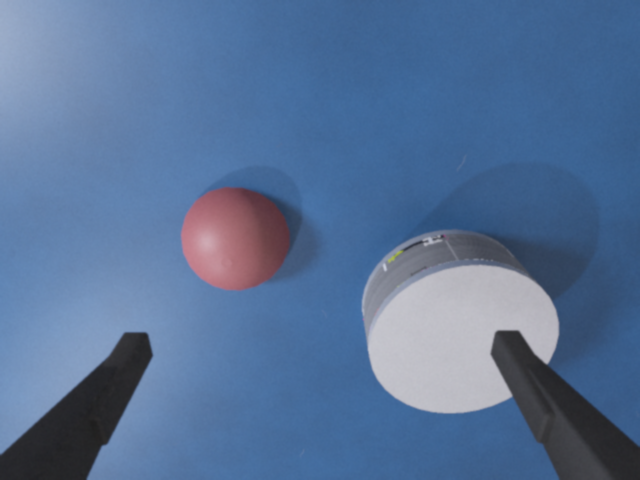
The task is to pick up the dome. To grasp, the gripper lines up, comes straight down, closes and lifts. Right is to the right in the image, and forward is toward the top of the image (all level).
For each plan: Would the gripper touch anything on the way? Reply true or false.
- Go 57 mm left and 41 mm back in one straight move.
false
